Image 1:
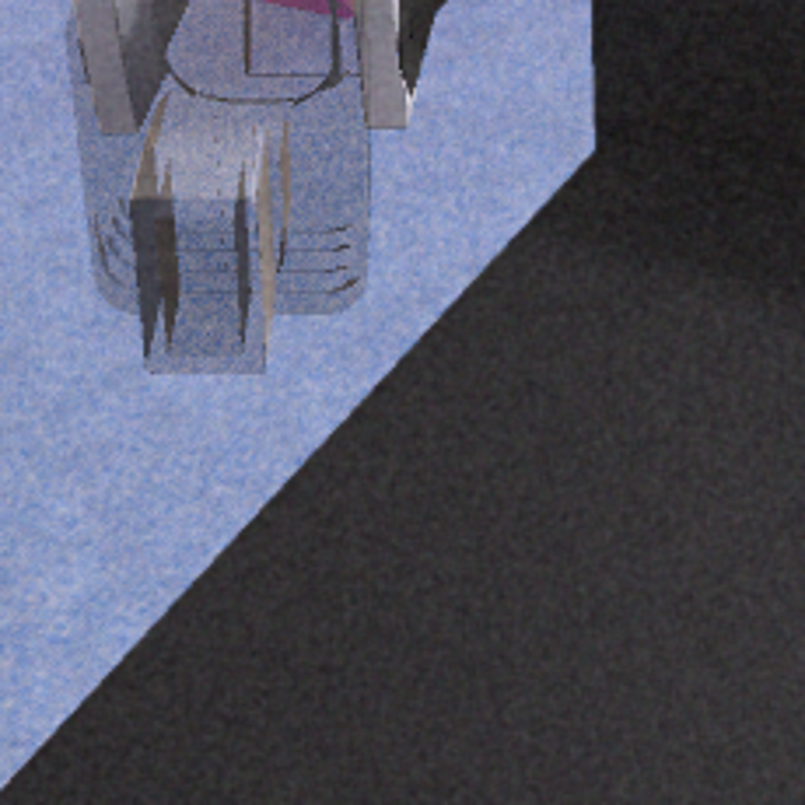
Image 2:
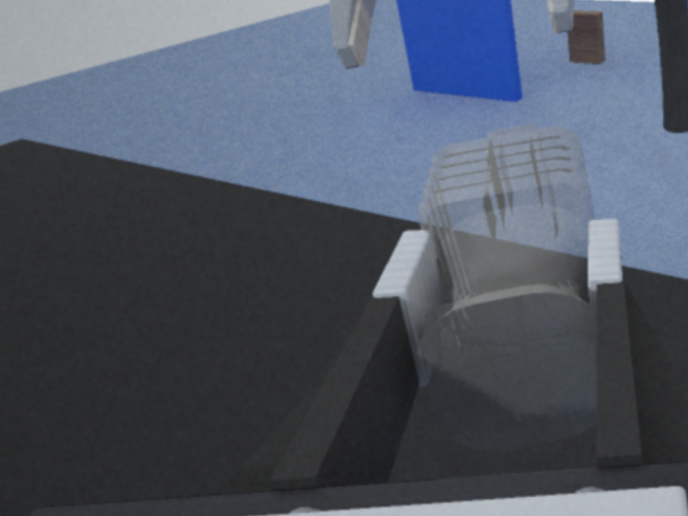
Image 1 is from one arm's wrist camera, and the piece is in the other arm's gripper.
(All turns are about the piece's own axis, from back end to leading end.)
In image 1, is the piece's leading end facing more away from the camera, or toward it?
Toward
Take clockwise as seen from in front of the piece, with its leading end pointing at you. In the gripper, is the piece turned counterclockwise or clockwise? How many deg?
4.5° clockwise
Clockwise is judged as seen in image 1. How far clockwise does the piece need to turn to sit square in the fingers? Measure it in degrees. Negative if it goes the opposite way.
-4.5
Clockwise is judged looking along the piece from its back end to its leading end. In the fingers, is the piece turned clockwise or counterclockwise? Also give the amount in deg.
4.5° counterclockwise
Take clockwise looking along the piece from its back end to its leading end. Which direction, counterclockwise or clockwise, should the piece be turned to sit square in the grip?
Clockwise
